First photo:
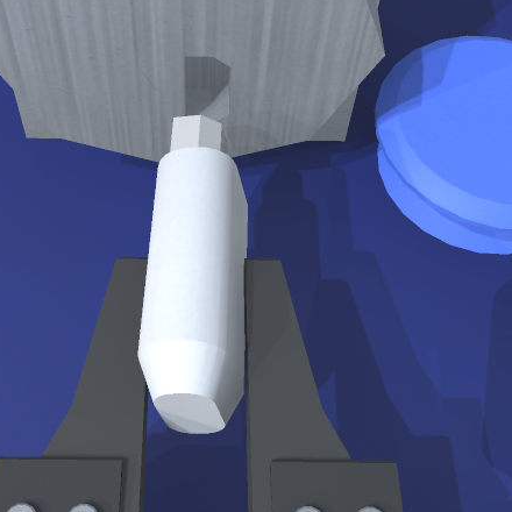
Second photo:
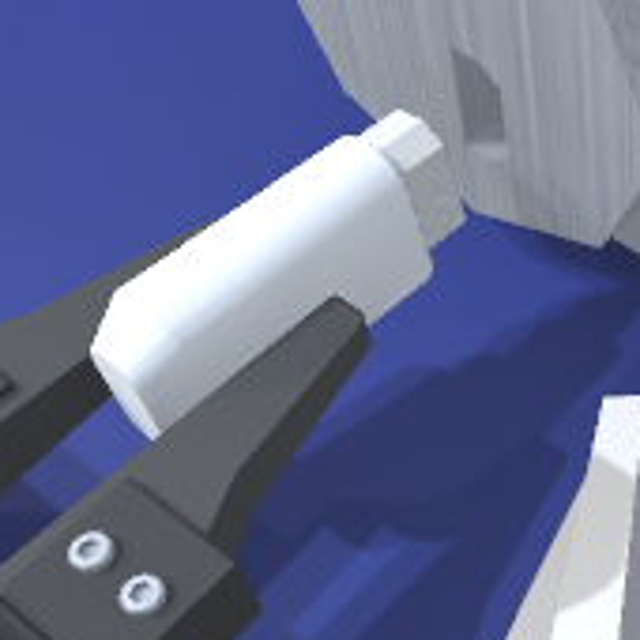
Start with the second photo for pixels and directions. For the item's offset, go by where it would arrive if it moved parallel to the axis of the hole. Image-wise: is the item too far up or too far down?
Too far down
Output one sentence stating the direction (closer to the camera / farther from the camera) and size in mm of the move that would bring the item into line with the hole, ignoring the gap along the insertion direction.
Move it 3 mm closer to the camera.
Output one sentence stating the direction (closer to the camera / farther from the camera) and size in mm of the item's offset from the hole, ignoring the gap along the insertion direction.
The item is 3 mm farther from the camera.
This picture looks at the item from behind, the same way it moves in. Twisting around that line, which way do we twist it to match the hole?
Clockwise.
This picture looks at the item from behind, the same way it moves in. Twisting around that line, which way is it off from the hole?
Counterclockwise.
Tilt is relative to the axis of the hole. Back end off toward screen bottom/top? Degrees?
Toward screen top, 4°
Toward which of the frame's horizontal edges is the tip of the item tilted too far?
Toward the bottom edge
